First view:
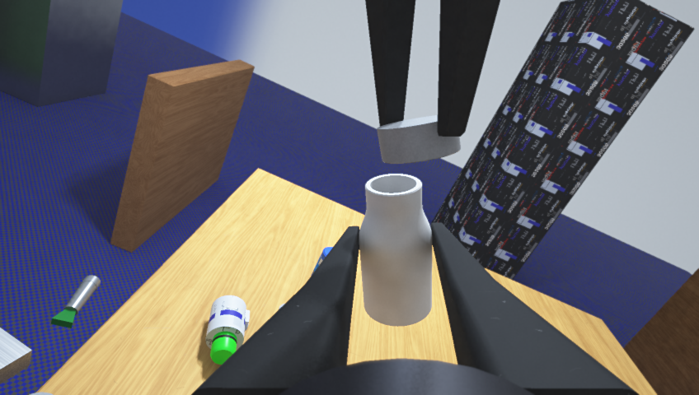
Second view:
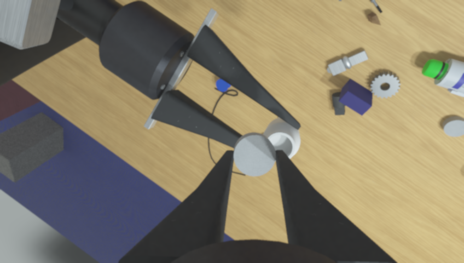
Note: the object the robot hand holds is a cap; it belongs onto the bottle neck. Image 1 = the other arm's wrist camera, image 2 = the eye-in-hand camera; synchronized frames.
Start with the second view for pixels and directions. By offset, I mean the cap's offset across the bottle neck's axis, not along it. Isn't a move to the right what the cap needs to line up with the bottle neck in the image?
Yes
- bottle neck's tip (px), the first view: (393, 183)
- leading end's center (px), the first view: (420, 154)
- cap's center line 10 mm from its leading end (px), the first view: (417, 129)
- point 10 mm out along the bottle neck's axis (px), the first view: (392, 163)
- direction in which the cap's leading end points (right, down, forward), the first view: [0.18, 0.95, 0.24]
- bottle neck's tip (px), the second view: (279, 147)
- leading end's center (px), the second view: (253, 151)
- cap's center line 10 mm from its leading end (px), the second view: (254, 154)
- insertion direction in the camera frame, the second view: [0.21, -0.16, 0.96]
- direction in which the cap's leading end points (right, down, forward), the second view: [0.01, -0.15, 0.99]
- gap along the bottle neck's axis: 18.9 mm
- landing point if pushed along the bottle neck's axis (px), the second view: (256, 146)
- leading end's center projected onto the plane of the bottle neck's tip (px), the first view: (421, 197)
